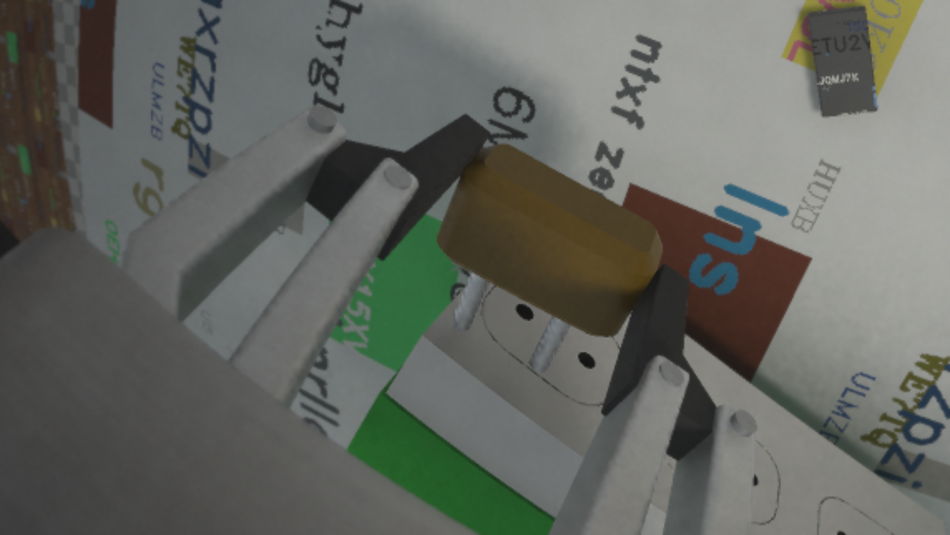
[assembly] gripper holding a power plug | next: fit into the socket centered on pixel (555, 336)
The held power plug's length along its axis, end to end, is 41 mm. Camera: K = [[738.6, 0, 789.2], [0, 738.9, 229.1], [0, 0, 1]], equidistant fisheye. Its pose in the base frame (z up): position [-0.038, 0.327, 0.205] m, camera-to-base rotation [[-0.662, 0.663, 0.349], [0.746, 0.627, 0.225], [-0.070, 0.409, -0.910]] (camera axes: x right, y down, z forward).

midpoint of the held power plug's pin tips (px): (498, 345)
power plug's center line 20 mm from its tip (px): (530, 278)
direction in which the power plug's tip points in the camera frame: [-0.53, 0.75, 0.38]
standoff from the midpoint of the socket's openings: 4 mm
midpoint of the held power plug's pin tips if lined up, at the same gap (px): (564, 326)
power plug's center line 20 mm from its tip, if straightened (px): (543, 287)
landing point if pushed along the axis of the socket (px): (490, 356)

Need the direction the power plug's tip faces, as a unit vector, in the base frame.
[0.99, 0.16, 0.00]

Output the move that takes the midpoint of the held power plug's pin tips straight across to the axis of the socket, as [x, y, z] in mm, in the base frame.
[0.0, 9.9, -19.9]

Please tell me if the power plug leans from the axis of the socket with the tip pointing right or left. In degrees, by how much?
9 degrees right

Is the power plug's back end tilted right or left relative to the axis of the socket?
left

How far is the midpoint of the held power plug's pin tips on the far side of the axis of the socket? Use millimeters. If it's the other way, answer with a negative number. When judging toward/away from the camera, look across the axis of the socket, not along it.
-20

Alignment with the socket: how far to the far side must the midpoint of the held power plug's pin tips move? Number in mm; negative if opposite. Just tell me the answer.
20

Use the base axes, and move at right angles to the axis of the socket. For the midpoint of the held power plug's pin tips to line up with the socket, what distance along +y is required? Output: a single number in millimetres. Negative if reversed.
10

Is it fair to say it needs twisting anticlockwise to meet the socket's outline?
No

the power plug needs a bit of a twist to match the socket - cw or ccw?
cw

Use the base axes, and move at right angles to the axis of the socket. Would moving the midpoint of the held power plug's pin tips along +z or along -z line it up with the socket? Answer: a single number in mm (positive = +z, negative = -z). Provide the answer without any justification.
-20
